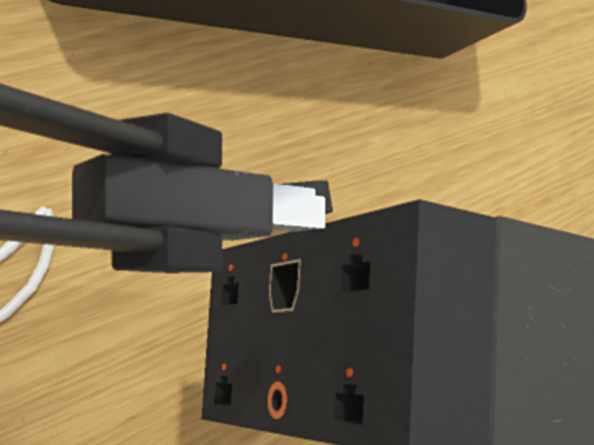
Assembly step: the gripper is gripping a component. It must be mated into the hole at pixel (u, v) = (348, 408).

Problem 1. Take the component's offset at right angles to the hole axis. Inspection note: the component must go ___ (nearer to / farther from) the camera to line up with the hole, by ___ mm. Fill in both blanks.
Farther from, 1.8 mm
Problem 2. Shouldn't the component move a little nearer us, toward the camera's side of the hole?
No
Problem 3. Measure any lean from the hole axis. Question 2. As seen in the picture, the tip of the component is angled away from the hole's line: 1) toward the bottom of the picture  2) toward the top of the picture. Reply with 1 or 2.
2
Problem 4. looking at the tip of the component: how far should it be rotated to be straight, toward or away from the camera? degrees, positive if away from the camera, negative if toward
-5.1°
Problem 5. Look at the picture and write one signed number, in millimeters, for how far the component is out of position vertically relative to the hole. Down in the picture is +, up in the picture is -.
-43.4 mm
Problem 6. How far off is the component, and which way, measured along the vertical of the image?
43.4 mm toward the top
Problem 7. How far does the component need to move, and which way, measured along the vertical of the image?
43.4 mm toward the bottom
